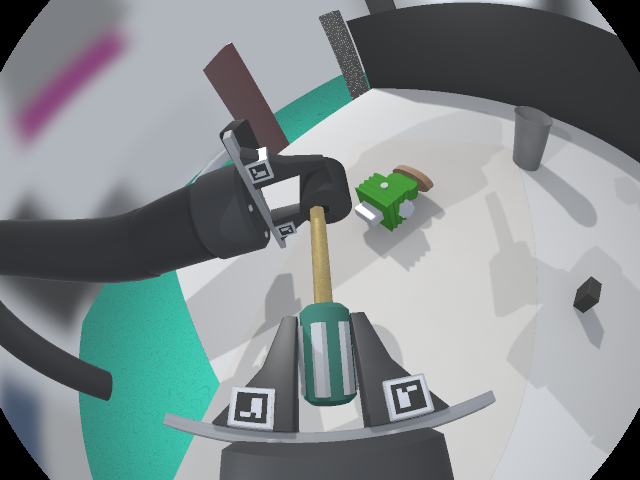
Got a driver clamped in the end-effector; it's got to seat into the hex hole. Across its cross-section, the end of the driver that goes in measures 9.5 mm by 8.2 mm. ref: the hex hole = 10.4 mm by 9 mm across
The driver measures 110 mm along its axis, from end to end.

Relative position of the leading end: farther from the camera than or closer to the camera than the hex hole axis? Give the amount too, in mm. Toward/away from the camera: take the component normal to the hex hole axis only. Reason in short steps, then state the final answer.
Leading end at (317, 209), hex hole at (323, 210)
Gap along the axis ≈ 16.7 mm
Pushed straight in, it lands at (315, 191)
Its miss has a component of 20.0 px closer to the camera
Scale that way ≈ 0.95 px/mm
Offset = 20.0 / 0.95 = 21.1 mm
Answer: 21.1 mm closer
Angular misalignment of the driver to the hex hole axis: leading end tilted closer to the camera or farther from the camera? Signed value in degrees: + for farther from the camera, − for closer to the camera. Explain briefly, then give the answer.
If it were straight, the driver would be seen about 49° from end-on
It's seen about 52° from end-on
Its back end leans 52 - 49 = 3° farther from the camera, so its leading end points closer to the camera
Answer: -3
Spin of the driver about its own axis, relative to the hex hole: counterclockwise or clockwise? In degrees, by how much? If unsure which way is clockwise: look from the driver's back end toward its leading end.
Hard to tell from this view: somewhere between 19° clockwise and 10° counterclockwise. I'd look again from closer, or from another side.
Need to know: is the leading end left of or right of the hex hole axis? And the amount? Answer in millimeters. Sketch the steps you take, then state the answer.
Leading end at (317, 209), hex hole at (323, 210)
Gap along the axis ≈ 16.7 mm
Pushed straight in, it lands at (315, 191)
Its miss has a component of 6.1 px left
Scale that way ≈ 1.4 px/mm
Offset = 6.1 / 1.4 = 4.4 mm
Answer: 4.4 mm left
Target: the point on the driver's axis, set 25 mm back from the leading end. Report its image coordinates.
(319, 244)
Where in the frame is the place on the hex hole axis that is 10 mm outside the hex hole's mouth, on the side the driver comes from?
(324, 221)
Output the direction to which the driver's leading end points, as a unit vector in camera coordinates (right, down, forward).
[-0.06, -0.86, 0.51]
